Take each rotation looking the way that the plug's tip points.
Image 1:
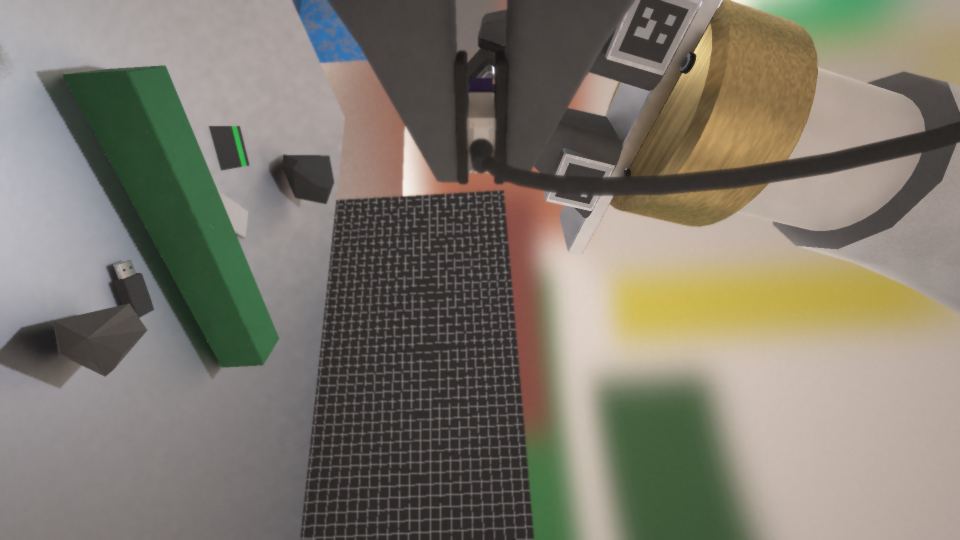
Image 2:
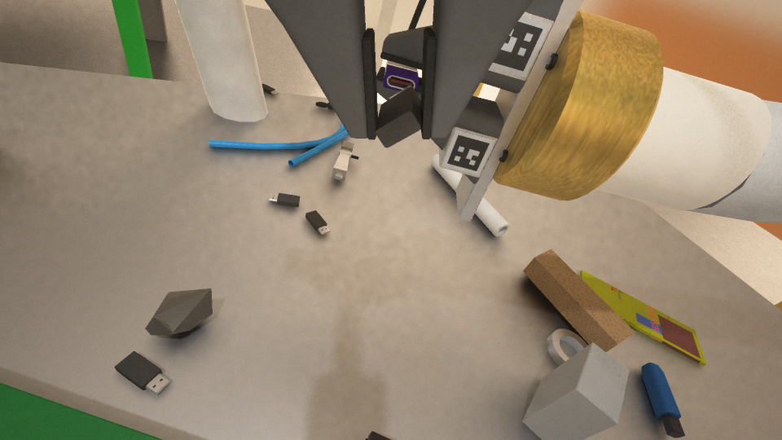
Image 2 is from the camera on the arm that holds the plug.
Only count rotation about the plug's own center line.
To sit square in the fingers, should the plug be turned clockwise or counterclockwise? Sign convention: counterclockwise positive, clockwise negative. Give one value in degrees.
-31
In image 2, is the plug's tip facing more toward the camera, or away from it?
Away
